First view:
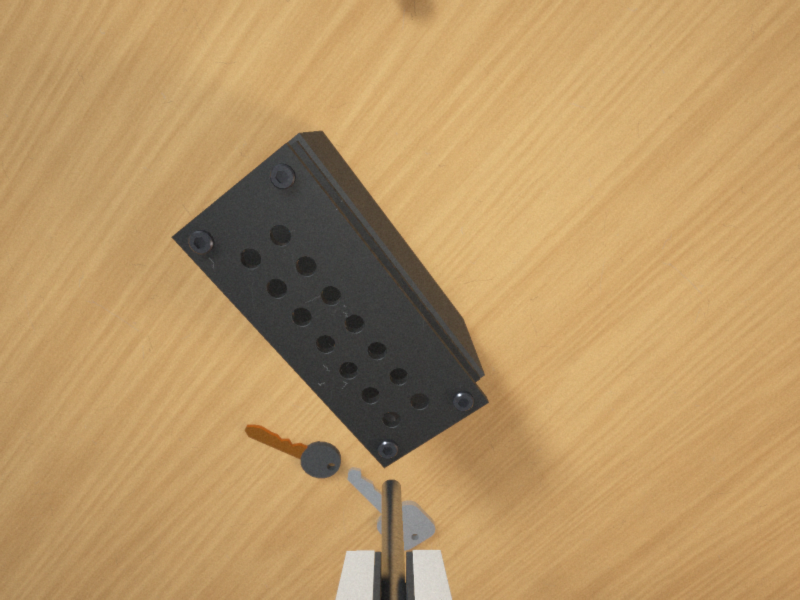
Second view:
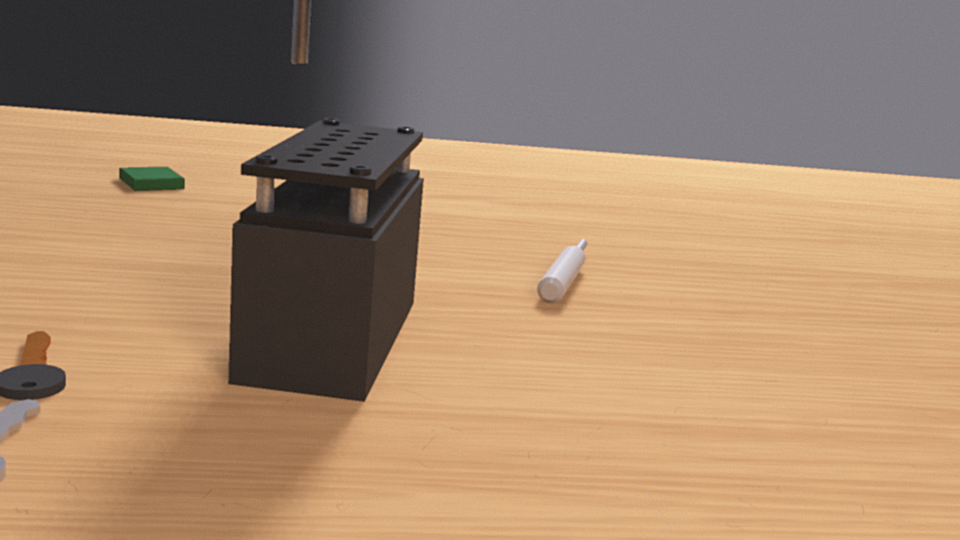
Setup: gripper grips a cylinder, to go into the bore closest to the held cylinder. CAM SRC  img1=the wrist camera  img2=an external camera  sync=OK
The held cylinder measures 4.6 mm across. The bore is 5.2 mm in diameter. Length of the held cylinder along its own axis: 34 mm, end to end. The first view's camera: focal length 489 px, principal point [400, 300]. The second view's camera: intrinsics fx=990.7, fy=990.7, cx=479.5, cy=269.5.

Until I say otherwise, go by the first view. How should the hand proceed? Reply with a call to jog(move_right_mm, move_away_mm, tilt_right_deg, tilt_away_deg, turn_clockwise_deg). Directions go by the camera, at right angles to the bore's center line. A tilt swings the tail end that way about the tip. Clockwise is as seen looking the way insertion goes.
jog(0.2, -0.1, -1, 0, 0)
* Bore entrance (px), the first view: [391, 419]
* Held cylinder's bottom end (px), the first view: [391, 486]
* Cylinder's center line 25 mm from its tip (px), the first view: [393, 578]
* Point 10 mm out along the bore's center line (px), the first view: [391, 440]
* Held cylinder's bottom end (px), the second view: [299, 63]
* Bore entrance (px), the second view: [295, 161]
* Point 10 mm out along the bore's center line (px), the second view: [297, 126]
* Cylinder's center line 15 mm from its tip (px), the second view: [302, 8]
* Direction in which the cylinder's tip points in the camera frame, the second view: [-0.11, 0.95, 0.30]
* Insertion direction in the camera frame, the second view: [-0.10, 0.95, 0.29]
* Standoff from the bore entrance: 27.6 mm
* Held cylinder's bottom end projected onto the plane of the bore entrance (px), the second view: [295, 160]
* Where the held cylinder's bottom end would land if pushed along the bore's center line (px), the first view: [390, 420]
